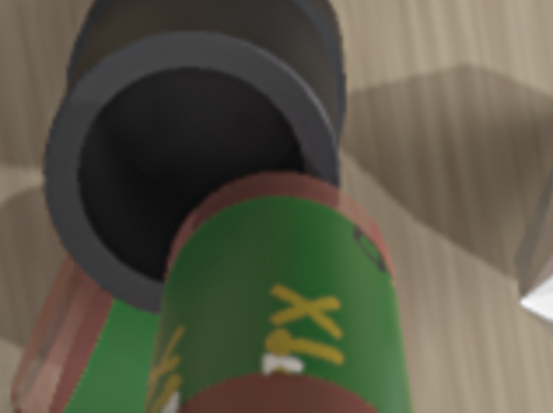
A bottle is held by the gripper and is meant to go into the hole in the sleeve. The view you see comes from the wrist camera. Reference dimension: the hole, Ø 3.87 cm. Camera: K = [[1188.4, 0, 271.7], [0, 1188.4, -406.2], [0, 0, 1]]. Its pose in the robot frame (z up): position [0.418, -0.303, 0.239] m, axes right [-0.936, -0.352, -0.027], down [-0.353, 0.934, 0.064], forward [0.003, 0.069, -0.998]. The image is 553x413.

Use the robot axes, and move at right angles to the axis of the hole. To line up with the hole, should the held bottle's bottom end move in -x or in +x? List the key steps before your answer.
Move right ≈ -16.0 mm, along [-0.97, -0.26, 0.00]
Move away from the camera ≈ -6.6 mm, along [-0.26, 0.97, 0.00]
x: -16.0 × -0.97 + -6.6 × -0.26 = 17.2 mm
So: +x
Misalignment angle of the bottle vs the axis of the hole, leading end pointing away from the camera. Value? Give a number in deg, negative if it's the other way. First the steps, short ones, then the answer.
If it were straight, the bottle would be seen about 34° from end-on
It's seen about 32° from end-on
Its rear end leans 34 - 32 = 2° toward the camera, so its leading end points away from the camera
So: 2
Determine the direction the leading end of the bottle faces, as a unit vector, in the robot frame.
[0.00, 0.04, -1.00]
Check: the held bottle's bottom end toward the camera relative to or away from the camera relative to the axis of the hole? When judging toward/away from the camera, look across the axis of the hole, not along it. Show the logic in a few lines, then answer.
Leading end at [280, 276], hole at [191, 178]
Gap along the axis ≈ 13.3 mm
Pushed straight in, it lands at [282, 226]
Its miss has a component of 37.8 px away from the camera
Scale that way ≈ 5.72 px/mm
Offset = 37.8 / 5.72 = 6.6 mm
So: Away
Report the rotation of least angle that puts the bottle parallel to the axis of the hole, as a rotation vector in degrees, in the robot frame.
[-2, 0, 0]
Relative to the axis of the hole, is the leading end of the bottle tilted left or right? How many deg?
Left, 1°
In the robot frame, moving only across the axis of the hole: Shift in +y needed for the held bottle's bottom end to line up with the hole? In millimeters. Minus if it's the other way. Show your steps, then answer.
Move right ≈ -16.0 mm, along [-0.97, -0.26, 0.00]
Move away from the camera ≈ -6.6 mm, along [-0.26, 0.97, 0.00]
y: -16.0 × -0.26 + -6.6 × 0.97 = -2.2 mm
So: -2.2
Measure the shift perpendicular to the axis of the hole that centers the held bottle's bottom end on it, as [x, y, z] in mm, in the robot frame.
[17.2, -2.2, 0.0]
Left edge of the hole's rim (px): [77, 165]
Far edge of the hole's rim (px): [180, 287]
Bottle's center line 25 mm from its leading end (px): [279, 387]
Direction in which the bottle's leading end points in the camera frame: [0.01, -0.03, 1.00]
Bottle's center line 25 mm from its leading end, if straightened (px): [276, 392]
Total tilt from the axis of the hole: 2°
